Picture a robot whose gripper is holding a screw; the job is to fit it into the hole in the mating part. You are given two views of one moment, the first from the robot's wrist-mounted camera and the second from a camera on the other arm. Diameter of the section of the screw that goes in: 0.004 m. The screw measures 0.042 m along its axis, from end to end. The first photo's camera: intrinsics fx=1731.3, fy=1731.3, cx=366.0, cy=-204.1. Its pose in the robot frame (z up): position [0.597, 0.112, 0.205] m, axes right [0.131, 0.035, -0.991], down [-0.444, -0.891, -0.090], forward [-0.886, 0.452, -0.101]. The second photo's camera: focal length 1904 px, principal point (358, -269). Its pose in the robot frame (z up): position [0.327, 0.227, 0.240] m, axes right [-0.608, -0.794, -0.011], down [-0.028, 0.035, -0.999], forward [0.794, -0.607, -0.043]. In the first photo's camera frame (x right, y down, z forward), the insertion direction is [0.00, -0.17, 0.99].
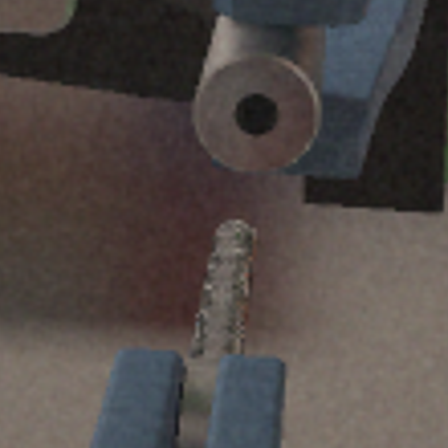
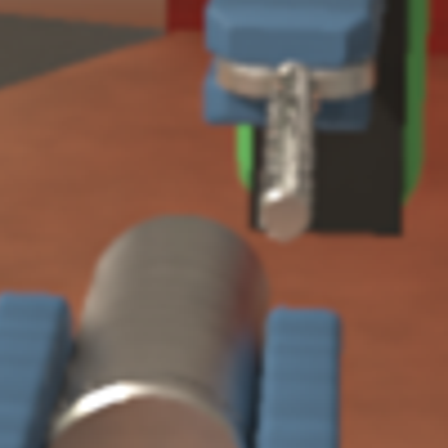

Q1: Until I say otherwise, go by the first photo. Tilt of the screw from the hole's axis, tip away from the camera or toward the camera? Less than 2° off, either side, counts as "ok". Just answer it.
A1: ok
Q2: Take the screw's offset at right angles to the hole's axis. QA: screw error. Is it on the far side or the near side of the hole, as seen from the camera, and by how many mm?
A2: Far side, 6.6 mm
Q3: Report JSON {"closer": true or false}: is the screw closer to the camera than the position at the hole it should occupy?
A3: {"closer": false}
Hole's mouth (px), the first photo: (256, 114)
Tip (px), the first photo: (236, 239)
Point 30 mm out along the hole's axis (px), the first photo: (231, 249)
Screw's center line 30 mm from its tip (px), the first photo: (204, 417)
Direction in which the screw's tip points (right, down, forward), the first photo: [0.00, -0.17, 0.99]
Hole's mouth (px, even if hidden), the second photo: (181, 298)
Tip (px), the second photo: (284, 216)
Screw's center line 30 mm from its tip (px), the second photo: (293, 89)
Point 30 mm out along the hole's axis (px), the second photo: (210, 145)
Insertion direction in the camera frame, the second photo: [0.01, 0.13, -0.99]
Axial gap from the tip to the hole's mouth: 1.36 cm
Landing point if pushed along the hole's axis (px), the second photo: (279, 292)
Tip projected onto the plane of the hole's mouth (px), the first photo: (246, 179)
